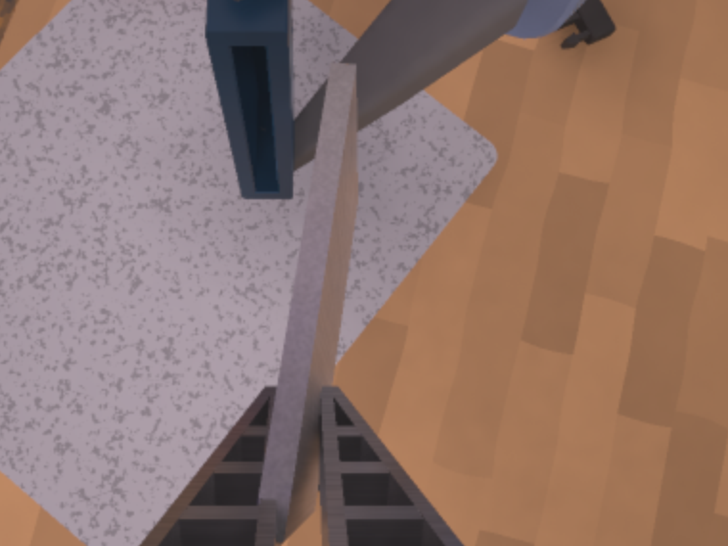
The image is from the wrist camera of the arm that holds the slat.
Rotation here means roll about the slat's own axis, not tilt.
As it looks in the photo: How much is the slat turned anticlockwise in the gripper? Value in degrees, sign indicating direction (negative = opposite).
5.7
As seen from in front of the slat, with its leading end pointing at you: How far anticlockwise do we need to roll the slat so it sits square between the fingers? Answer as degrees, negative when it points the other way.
5.7
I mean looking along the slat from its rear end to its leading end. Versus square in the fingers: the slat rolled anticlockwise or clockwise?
anticlockwise
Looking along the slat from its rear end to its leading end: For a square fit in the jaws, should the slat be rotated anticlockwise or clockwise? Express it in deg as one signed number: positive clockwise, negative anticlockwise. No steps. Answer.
5.7
